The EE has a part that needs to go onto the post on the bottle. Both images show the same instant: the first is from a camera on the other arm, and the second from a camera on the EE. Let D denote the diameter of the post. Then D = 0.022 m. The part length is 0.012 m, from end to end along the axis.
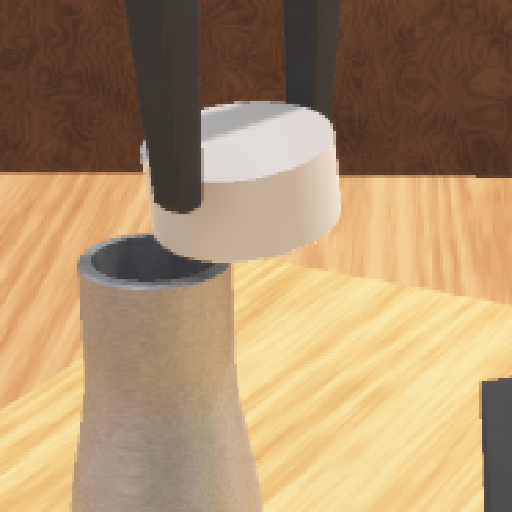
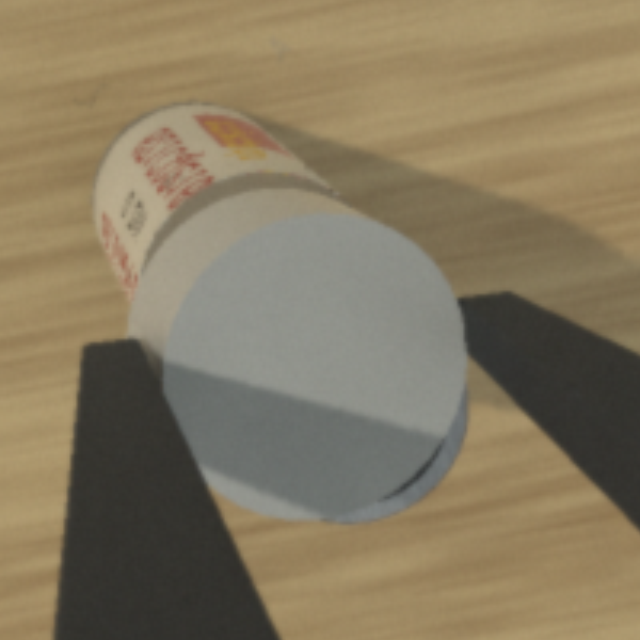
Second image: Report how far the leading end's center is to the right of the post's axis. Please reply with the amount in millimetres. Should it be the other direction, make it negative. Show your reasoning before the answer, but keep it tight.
Leading end at [269, 332], post at [353, 415]
Gap along the axis ≈ 5.3 mm
Pushed straight on, it lands at [258, 317]
Its miss has a component of 98.7 px to the left
Scale that way ≈ 10.67 px/mm
Offset = 98.7 / 10.67 = 9.3 mm
=> -9.3

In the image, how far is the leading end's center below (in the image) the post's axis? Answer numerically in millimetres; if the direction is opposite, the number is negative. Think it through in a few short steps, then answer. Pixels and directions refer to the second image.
Leading end at [269, 332], post at [353, 415]
Gap along the axis ≈ 5.3 mm
Pushed straight on, it lands at [258, 317]
Its miss has a component of 97.3 px toward the top of the picture
Scale that way ≈ 10.31 px/mm
Offset = 97.3 / 10.31 = 9.4 mm
=> -9.4

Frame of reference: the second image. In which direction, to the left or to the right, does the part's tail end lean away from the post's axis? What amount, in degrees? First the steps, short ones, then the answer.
Leading end at [269, 332]
10 mm back along its center line: [307, 361]
If it were straight, that would be at [291, 363]
The difference has a component of 16.3 px to the right
At about 11.7 px/mm, that's 16.3 / 11.7 = 1.4 mm
Its tail end leans asin(1.4 / 10) = 8° that way, so its leading end points to the left
=> 8° right

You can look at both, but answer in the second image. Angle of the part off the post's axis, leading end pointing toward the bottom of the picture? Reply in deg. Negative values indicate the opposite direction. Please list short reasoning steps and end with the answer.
Leading end at [269, 332]
10 mm back along its center line: [307, 361]
If it were straight, that would be at [291, 363]
The difference has a component of 1.3 px toward the top of the picture
At about 11.32 px/mm, that's 1.3 / 11.32 = 0.1 mm
Its tail end leans asin(0.1 / 10) = 1° that way, so its leading end points toward the bottom of the picture
=> 1
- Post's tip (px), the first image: [154, 257]
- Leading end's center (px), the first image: [246, 218]
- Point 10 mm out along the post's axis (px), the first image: [151, 191]
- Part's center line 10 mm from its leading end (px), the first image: [238, 154]
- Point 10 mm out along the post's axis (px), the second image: [379, 449]
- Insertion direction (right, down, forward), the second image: [0.00, -0.17, 0.98]
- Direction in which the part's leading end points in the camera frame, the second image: [-0.14, -0.16, 0.98]
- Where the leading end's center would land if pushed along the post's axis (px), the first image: [247, 253]

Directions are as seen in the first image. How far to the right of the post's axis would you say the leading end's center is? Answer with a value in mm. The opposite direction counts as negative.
13.2

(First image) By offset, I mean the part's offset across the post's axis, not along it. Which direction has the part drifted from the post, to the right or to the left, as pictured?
It has drifted to the right.

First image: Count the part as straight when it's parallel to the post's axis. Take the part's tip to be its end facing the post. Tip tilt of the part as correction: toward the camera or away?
As correction, the tip should be tilted 6° toward the camera.
